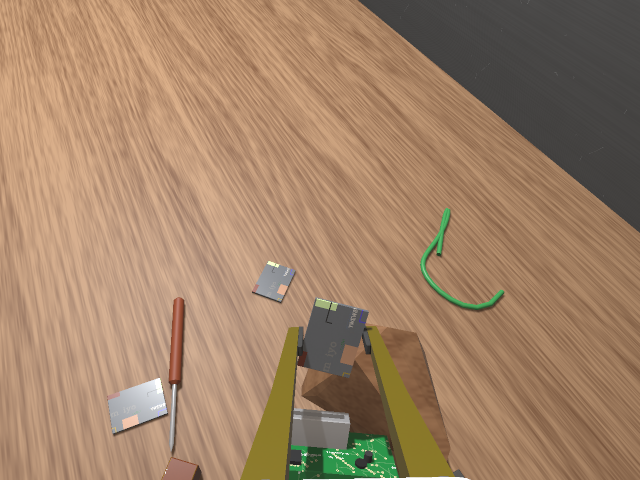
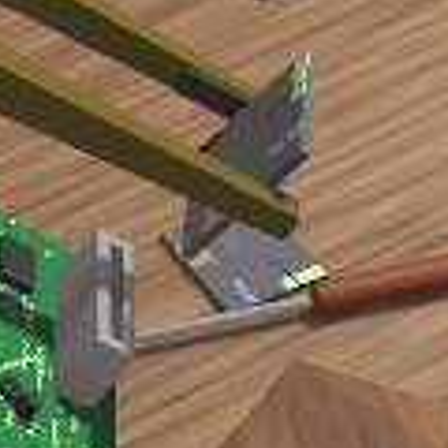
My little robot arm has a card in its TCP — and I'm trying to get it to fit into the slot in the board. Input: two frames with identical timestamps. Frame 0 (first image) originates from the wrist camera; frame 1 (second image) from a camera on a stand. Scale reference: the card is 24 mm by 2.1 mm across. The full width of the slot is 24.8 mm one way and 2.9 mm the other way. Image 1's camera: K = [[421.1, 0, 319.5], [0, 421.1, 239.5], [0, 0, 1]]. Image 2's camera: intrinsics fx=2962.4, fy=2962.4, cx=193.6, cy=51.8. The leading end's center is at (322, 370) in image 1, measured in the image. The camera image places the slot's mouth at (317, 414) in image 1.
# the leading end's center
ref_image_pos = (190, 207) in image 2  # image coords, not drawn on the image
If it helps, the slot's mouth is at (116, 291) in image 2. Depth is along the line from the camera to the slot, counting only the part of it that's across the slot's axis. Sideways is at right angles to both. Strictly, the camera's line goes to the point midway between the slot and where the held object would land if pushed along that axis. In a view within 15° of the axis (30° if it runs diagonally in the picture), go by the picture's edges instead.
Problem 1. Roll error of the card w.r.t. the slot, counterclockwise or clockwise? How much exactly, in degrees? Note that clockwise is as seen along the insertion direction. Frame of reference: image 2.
Clockwise, 1°
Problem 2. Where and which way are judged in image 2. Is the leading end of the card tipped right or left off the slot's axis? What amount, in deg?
Left, 5°
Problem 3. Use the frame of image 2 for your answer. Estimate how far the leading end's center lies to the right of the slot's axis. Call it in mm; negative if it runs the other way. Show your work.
Leading end at (190, 207), slot at (116, 291)
Gap along the axis ≈ 22.0 mm
Pushed straight in, it lands at (116, 289)
Its miss has a component of 1.0 px left
Scale that way ≈ 5.82 px/mm
Offset = 1.0 / 5.82 = 0.2 mm
So: -0.2
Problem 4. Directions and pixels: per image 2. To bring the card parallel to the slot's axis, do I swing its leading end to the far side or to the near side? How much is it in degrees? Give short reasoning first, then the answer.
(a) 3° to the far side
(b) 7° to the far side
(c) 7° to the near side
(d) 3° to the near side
If it were straight, the card would be seen about 60° from end-on
It's seen about 53° from end-on
Its tail end leans 60 - 53 = 7° to the near side, so its leading end points to the far side
So: c
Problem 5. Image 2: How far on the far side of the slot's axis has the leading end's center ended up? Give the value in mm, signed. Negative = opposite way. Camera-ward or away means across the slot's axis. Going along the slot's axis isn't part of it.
0.3
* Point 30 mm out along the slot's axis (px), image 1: (326, 354)
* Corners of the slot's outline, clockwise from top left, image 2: (109, 241), (123, 248), (124, 343), (110, 335)
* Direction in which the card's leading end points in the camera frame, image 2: [-0.60, 0.56, 0.57]
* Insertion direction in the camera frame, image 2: [-0.58, 0.67, 0.47]
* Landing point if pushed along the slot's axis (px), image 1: (316, 414)
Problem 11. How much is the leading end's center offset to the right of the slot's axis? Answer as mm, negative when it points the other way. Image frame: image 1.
-0.3
